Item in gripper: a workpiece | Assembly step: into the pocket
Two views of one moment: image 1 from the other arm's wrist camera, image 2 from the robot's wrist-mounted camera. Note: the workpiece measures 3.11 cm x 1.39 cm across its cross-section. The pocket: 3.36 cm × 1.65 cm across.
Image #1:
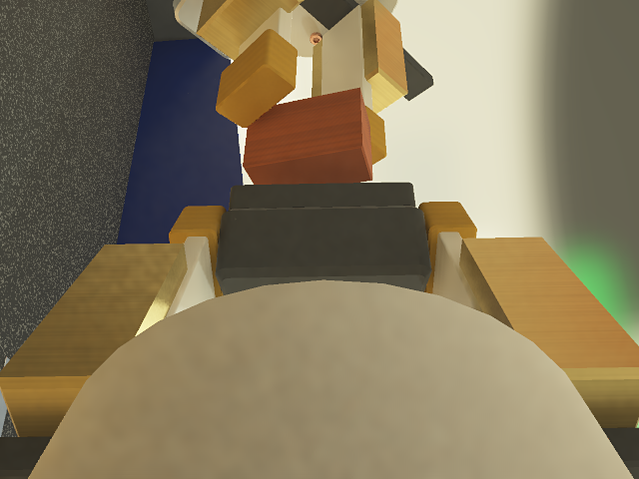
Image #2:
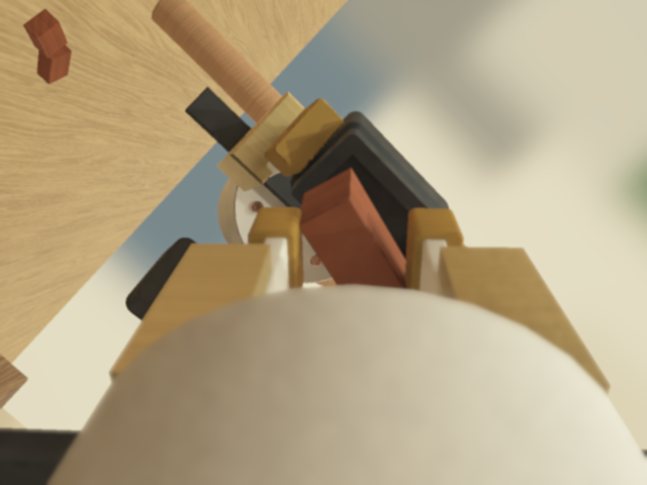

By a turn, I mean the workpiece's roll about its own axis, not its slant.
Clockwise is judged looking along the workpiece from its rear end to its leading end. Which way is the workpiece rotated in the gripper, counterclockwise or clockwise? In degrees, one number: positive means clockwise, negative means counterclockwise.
-29.9
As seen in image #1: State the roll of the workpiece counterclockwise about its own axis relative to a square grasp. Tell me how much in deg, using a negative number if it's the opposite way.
-29.9
